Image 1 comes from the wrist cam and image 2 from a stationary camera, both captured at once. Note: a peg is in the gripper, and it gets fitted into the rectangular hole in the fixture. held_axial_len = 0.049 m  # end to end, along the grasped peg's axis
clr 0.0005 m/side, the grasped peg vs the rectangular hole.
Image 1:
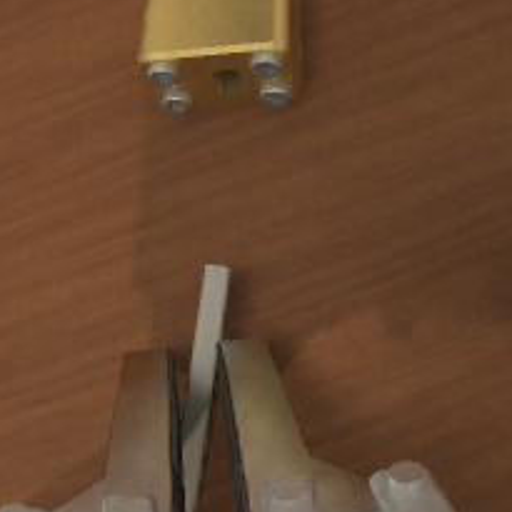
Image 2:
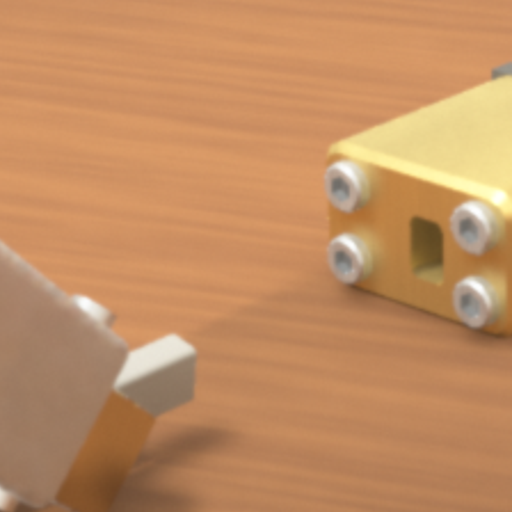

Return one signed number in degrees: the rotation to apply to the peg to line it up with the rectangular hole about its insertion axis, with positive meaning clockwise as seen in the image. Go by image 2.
-12
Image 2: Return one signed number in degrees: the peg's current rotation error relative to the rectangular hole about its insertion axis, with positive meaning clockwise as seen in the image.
12
